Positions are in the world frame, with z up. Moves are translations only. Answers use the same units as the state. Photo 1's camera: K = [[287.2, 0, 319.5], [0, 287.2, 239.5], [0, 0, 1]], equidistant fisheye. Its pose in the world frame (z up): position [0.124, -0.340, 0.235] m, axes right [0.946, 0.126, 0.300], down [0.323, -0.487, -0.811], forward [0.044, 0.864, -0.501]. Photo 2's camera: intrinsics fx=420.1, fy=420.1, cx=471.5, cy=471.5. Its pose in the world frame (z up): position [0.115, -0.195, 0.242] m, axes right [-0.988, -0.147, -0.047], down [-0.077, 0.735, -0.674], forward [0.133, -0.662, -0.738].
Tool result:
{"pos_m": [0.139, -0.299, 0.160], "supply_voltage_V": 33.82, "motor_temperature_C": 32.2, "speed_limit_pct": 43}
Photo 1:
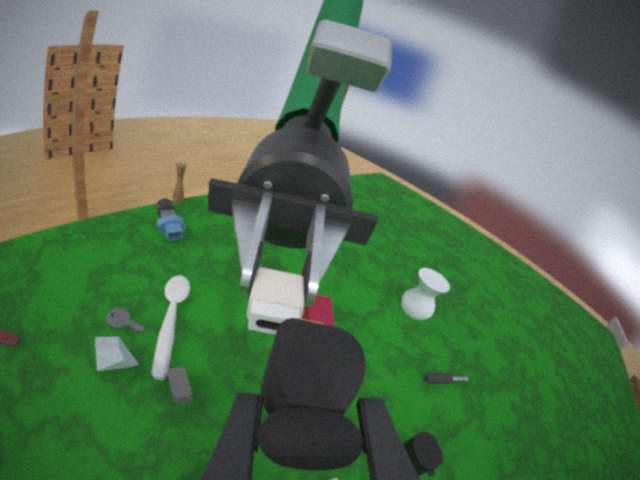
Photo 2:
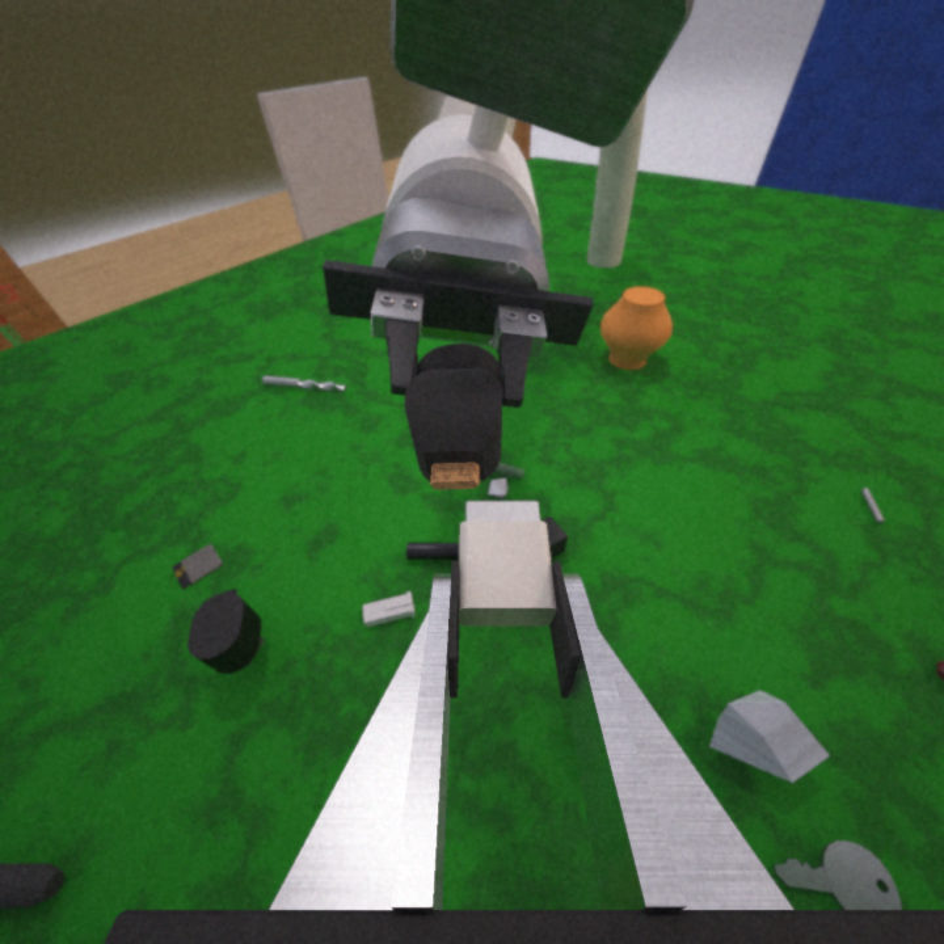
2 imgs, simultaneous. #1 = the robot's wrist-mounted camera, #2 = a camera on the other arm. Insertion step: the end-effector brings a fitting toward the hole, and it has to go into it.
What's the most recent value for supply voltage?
33.82 V

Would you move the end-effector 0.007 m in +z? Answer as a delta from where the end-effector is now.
[0.000, 0.000, 0.007]
